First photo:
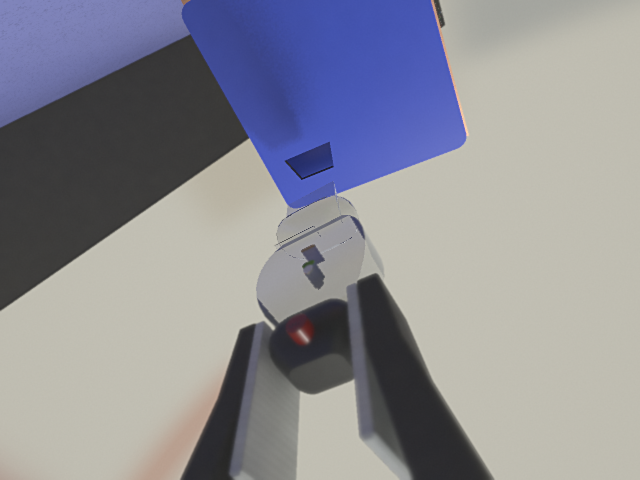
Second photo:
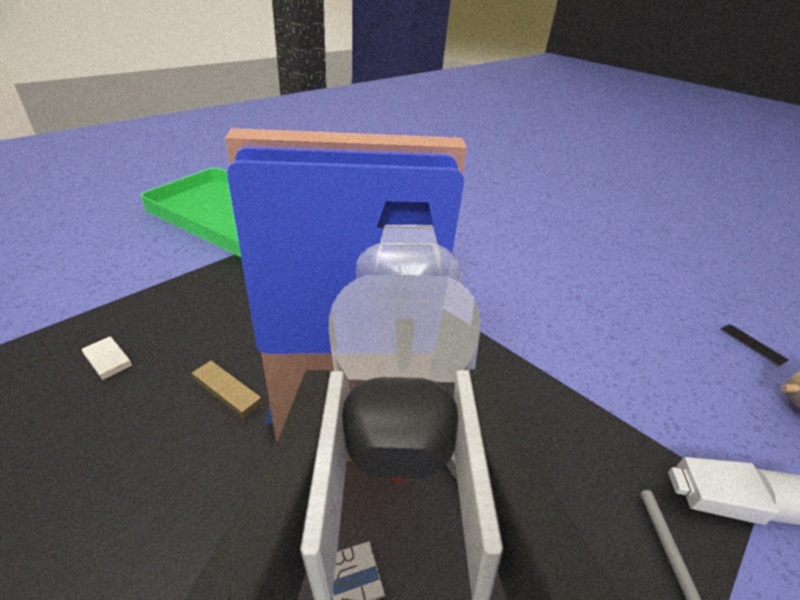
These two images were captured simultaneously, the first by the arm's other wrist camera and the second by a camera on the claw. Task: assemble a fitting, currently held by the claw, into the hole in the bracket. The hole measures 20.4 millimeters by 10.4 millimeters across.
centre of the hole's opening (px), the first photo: [312, 162]
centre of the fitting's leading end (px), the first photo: [316, 202]
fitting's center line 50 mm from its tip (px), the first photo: [319, 293]
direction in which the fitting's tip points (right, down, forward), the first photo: [-0.02, -0.53, 0.85]
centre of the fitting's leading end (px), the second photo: [408, 238]
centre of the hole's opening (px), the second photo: [406, 215]
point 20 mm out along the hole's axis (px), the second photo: [411, 245]
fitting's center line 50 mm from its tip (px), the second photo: [403, 358]
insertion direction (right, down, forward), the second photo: [-0.07, -0.62, 0.78]
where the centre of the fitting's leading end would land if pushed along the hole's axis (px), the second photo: [401, 199]
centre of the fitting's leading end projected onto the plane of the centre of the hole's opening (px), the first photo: [322, 173]
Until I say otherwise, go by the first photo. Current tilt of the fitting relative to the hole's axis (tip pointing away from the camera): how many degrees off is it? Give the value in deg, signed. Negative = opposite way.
3
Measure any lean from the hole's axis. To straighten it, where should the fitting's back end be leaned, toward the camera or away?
It should be leaned away from the camera.
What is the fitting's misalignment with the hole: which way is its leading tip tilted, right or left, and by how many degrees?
Left, 6 degrees
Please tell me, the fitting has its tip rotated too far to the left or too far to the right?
Too far to the left.
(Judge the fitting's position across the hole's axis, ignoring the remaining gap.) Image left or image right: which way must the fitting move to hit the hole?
Image left
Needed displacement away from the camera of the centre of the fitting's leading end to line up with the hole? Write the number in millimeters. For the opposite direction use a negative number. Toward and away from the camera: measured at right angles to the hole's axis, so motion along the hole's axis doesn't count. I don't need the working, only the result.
-3
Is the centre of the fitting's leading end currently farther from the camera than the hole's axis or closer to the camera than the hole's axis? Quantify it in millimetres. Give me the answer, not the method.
farther, 3 mm
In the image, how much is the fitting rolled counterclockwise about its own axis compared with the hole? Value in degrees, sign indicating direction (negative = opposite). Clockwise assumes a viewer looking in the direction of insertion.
4
